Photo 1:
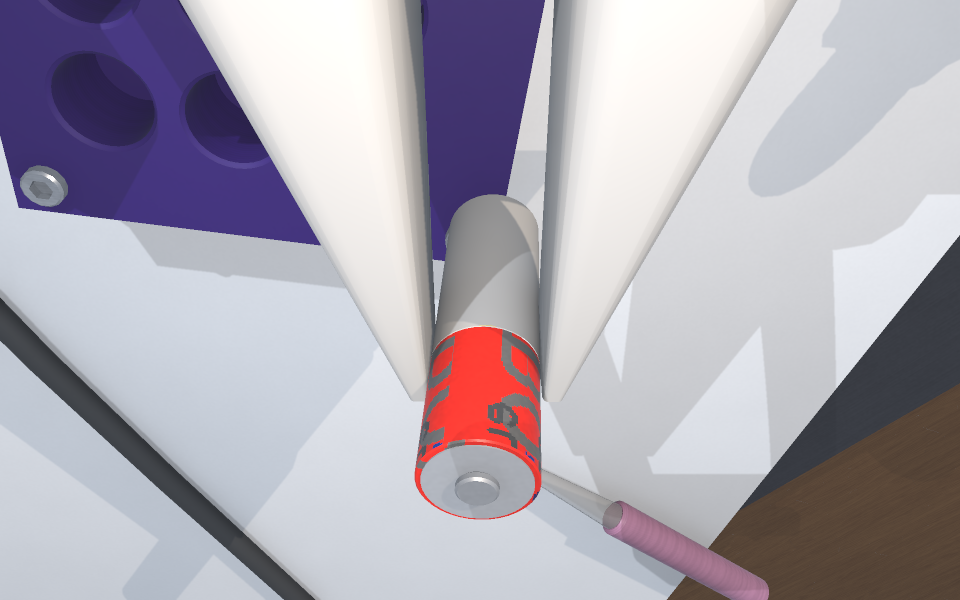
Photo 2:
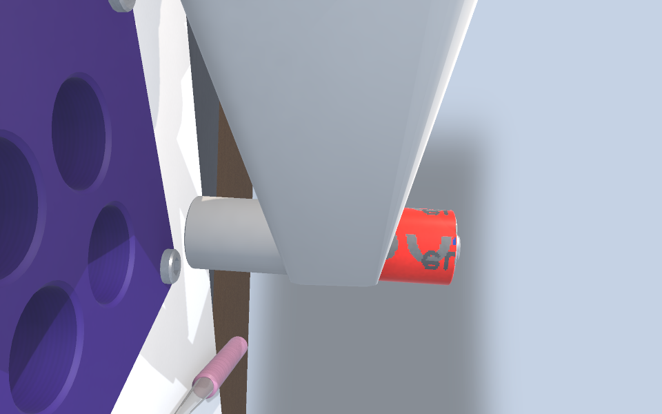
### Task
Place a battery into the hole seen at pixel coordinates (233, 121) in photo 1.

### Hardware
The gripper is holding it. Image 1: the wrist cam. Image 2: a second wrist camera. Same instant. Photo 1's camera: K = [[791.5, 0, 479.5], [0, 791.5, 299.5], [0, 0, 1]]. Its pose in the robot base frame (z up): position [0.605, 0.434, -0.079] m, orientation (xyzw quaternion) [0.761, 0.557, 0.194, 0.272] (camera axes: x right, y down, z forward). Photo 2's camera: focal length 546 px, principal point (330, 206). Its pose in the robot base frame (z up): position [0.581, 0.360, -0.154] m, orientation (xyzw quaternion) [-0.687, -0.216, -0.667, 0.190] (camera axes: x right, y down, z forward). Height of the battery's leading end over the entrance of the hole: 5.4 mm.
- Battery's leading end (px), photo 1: (494, 231)
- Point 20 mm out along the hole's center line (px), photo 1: (196, 189)
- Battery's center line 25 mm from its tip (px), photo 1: (487, 335)
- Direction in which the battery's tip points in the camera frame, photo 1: [0.05, -0.63, 0.77]
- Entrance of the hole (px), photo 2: (51, 348)
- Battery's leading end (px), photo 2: (195, 231)
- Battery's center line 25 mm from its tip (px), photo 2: (321, 239)
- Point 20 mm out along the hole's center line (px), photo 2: (213, 354)
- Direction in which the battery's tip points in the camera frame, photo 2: [-1.00, -0.06, 0.07]
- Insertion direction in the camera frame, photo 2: [-1.00, -0.03, 0.04]
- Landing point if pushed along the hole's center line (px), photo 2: (168, 231)
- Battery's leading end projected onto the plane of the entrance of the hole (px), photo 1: (493, 212)

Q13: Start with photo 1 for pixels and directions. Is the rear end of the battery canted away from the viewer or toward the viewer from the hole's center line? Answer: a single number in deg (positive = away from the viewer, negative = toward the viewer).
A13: 1.0

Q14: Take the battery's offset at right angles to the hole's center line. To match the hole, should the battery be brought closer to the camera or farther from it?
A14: Closer

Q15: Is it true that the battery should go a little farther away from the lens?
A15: No

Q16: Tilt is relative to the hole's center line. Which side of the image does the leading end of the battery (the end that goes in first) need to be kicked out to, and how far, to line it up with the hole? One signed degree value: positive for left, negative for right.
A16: 2.2°

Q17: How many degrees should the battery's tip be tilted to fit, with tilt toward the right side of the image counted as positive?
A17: -2.2°

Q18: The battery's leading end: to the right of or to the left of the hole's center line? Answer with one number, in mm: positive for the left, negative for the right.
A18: -43.0

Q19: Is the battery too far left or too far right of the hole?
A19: right
